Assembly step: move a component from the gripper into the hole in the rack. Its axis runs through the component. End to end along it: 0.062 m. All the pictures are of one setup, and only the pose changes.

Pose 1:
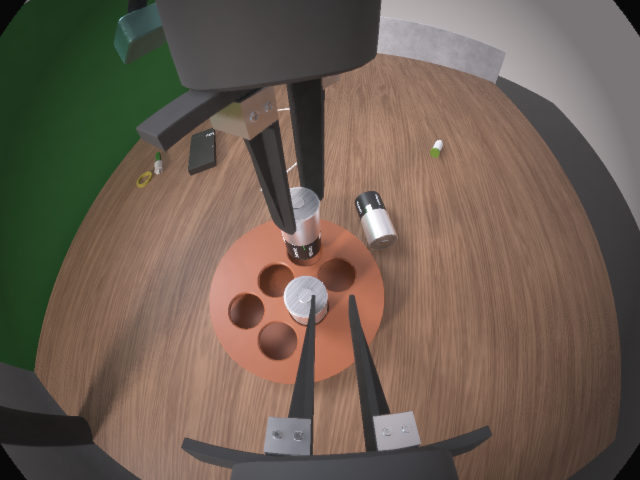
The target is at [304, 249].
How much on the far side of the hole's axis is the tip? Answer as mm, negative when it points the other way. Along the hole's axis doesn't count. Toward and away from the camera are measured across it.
0

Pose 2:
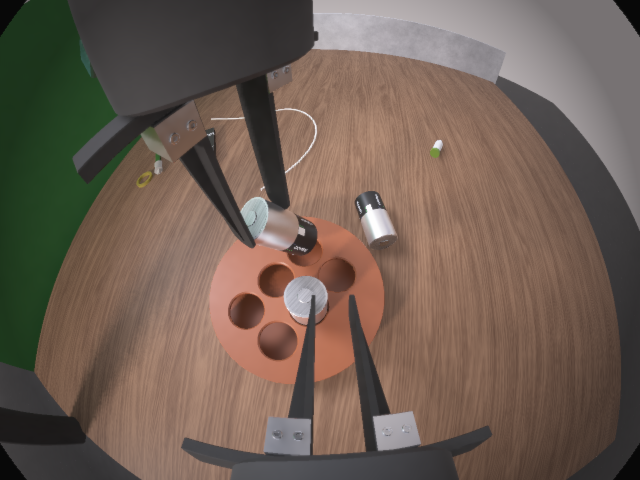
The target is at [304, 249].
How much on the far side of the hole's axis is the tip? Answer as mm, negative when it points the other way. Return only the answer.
0

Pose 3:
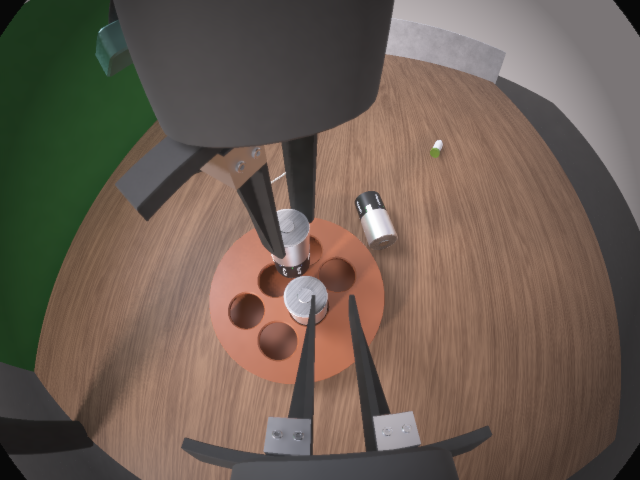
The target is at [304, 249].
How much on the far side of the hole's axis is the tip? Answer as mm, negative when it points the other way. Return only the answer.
-12
